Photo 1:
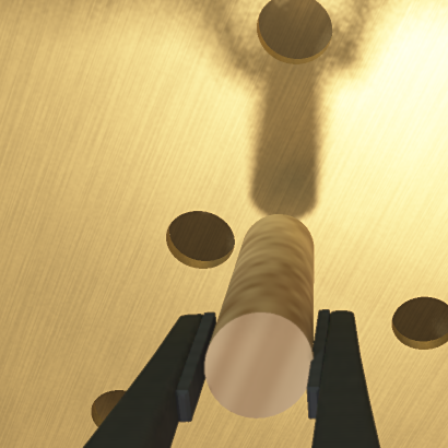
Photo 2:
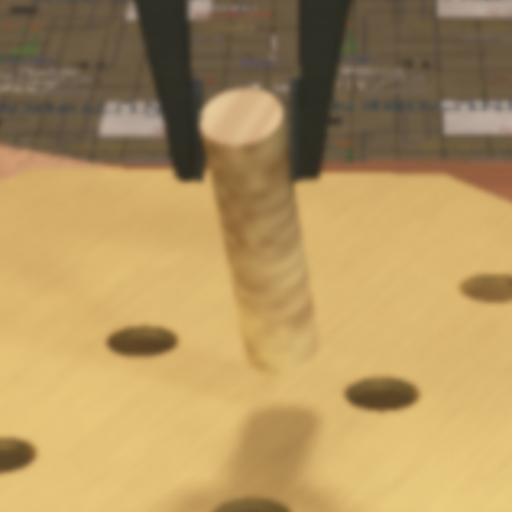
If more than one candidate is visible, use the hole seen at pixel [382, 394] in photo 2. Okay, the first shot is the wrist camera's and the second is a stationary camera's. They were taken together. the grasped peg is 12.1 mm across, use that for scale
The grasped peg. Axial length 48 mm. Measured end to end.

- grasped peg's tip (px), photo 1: x=278, y=249
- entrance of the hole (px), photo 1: x=200, y=240
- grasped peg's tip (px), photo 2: x=282, y=347
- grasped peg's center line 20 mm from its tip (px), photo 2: x=265, y=255
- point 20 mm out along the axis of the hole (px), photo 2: x=382, y=281
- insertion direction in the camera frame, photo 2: [0.02, 0.85, 0.53]
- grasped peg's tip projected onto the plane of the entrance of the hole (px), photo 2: x=283, y=409
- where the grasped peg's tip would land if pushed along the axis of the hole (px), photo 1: x=286, y=213
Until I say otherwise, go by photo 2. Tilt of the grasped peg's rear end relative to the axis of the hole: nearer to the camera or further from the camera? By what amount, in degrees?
nearer, 19 degrees
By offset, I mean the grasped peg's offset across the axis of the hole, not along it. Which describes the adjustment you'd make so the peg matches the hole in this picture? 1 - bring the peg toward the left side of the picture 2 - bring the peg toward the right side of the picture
2
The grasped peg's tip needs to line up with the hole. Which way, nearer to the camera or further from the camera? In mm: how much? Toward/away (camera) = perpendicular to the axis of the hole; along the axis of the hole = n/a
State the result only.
further, 5 mm
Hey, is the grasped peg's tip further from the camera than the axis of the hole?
no
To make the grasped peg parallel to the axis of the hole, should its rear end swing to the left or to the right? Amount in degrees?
right, 6 degrees
